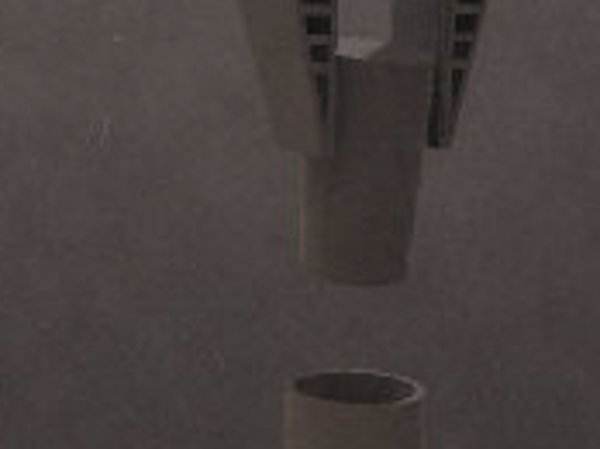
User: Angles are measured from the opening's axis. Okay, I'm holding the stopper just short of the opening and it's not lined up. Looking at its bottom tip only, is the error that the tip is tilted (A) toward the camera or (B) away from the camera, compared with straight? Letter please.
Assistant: B
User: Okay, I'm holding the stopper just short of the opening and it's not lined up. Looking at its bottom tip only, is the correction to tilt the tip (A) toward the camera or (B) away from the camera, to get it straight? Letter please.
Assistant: A
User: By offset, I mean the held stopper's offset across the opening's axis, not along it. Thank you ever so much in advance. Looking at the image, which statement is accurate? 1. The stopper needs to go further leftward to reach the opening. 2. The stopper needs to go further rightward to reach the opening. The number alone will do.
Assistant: 2
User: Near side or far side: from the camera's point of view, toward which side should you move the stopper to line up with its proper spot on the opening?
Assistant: Near side
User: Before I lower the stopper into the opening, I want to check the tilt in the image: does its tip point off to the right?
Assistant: No
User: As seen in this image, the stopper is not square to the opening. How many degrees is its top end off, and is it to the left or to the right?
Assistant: 3 degrees, to the right
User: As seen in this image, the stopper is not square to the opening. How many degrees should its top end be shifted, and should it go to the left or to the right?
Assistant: 3 degrees, to the left
